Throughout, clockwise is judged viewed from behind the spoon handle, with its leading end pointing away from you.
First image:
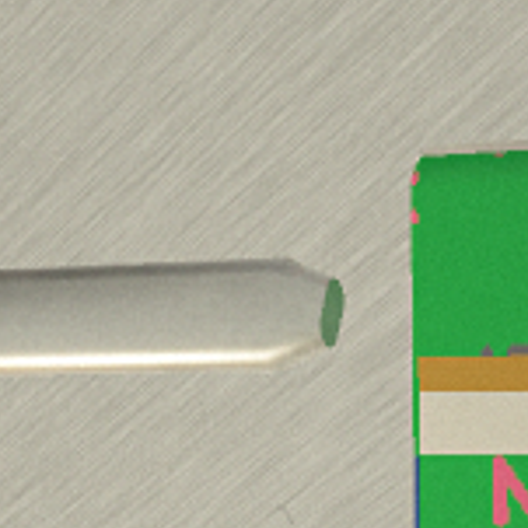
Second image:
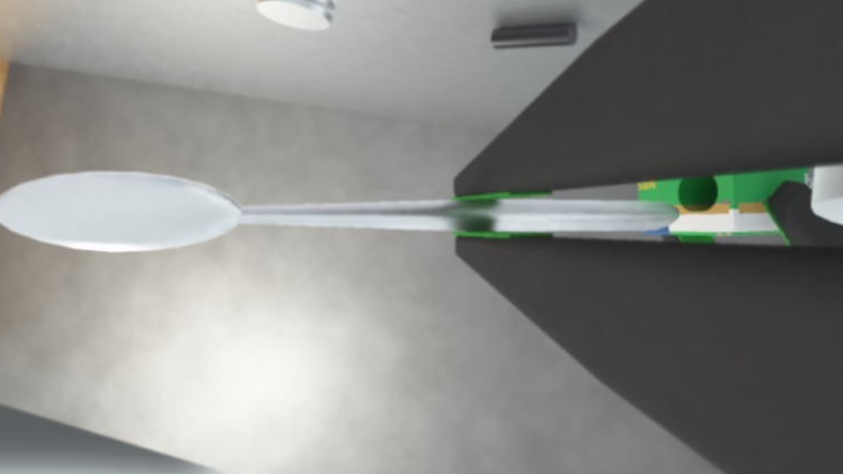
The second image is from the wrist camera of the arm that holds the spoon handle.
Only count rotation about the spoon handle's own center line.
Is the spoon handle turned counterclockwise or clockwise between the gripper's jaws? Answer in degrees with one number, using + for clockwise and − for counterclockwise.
-28.0
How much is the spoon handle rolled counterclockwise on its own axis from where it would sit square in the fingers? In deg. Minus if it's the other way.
28.0
